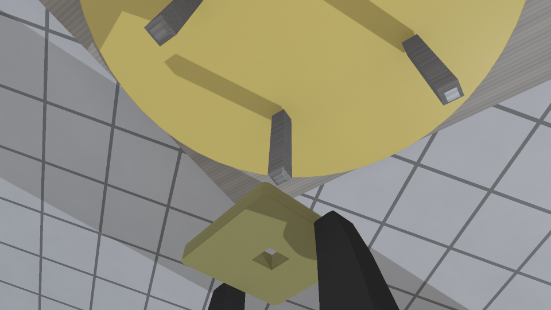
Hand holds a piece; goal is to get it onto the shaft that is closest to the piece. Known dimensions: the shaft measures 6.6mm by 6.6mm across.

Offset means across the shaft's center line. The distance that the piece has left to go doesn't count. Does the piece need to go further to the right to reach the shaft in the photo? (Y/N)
Y
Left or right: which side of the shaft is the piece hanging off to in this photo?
left
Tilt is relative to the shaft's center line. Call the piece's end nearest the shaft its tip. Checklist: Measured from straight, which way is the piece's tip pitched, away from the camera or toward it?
The tip is pitched 4° toward the camera.
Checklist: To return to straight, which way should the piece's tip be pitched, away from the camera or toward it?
The tip should be pitched 4° away from the camera.
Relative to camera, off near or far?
Near
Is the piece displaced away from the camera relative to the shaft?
No
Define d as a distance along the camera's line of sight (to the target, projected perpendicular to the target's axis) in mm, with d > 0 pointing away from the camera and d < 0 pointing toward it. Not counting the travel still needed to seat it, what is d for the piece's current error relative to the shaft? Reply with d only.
-4
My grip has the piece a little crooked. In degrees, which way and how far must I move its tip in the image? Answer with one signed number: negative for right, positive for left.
-2°
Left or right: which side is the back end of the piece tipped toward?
Right
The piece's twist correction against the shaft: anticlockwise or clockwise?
The twist correction is clockwise.
